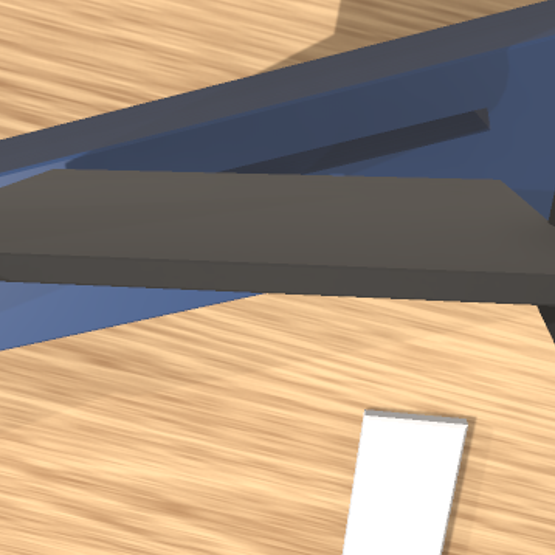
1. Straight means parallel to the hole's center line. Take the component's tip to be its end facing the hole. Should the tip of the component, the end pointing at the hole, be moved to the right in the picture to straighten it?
No
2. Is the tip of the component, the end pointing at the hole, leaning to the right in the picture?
Yes
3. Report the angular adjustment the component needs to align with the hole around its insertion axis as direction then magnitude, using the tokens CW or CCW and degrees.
CCW 14.2
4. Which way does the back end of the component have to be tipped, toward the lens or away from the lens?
Away from the lens
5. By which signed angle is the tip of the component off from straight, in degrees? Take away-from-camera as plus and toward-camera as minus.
+10.6°
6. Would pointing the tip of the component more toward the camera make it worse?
No
